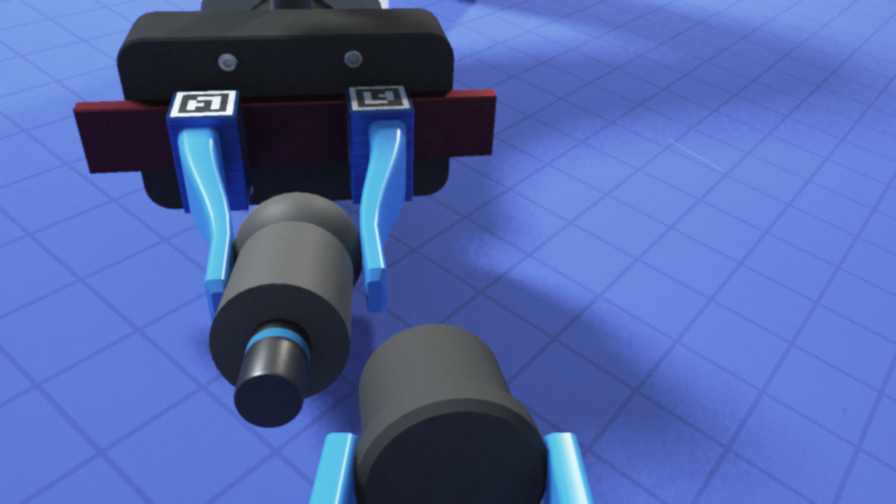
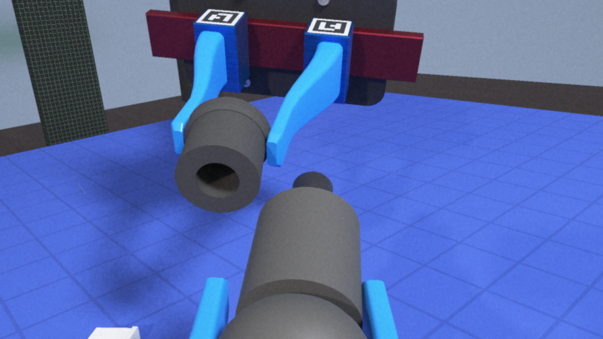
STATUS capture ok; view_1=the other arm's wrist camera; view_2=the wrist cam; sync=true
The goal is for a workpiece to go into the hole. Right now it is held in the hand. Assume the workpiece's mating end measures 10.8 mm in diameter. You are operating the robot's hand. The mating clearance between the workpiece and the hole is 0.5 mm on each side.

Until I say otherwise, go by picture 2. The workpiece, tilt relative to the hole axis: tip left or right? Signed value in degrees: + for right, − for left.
4
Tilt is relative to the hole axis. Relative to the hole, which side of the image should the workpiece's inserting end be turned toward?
Left
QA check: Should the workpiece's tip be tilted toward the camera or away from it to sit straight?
The tip should be tilted 2° toward the camera.
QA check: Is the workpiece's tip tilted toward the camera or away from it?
The tip is tilted 2° away from the camera.
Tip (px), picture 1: (268, 401)
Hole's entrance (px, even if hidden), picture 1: (430, 387)
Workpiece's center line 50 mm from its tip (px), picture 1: (297, 263)
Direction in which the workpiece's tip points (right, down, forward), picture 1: [0.09, 0.41, -0.91]
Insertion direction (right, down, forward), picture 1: [0.15, 0.37, -0.92]
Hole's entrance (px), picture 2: (217, 180)
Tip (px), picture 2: (312, 187)
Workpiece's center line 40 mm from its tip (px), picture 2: (300, 305)
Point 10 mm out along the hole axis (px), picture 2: (211, 205)
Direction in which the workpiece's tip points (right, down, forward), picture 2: [0.08, -0.56, 0.83]
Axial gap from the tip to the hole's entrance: 0.9 mm
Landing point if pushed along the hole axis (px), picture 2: (312, 185)
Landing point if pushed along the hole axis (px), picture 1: (267, 404)
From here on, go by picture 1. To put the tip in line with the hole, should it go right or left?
Right
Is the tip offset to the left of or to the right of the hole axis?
Left
